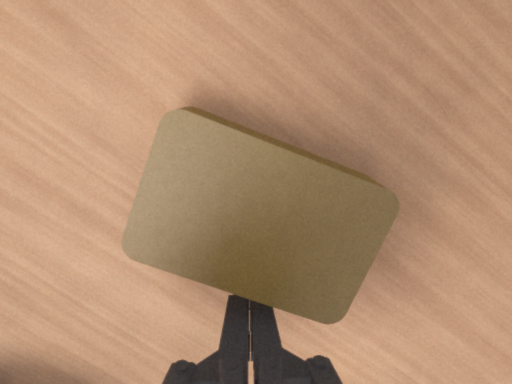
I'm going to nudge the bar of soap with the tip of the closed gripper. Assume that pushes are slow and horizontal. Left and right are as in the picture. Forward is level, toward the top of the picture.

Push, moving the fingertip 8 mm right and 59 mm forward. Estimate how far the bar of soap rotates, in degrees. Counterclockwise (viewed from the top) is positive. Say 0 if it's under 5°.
27

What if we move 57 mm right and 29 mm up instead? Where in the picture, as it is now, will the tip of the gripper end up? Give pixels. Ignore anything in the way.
(413, 349)
